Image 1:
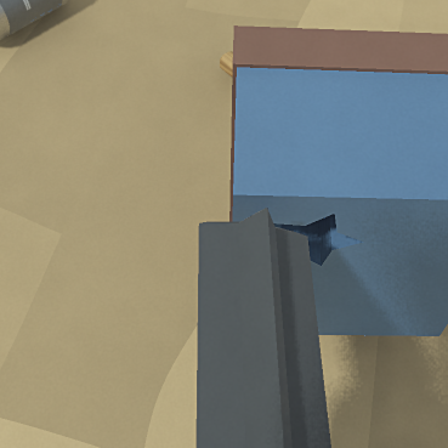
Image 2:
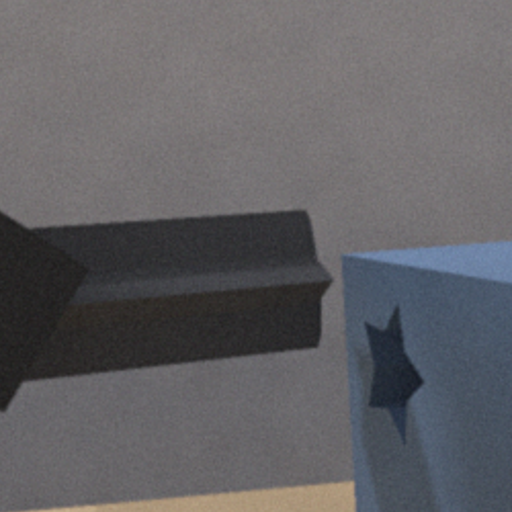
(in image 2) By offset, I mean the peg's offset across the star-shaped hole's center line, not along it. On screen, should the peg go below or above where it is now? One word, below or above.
below
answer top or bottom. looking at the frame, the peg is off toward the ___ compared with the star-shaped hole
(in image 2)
top
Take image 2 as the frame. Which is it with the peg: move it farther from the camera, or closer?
Move it closer to the camera, 11.4 mm.
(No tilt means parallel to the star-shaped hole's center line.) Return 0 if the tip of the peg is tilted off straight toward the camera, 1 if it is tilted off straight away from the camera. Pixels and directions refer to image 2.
1
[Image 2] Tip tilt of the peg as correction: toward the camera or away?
As correction, the tip should be tilted 3° toward the camera.
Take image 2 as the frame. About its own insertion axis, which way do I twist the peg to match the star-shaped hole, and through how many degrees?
Clockwise, through 3 degrees.
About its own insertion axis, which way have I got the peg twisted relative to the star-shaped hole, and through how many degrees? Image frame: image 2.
Counterclockwise, through 3 degrees.
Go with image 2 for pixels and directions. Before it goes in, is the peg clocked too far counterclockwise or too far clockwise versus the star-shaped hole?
counterclockwise
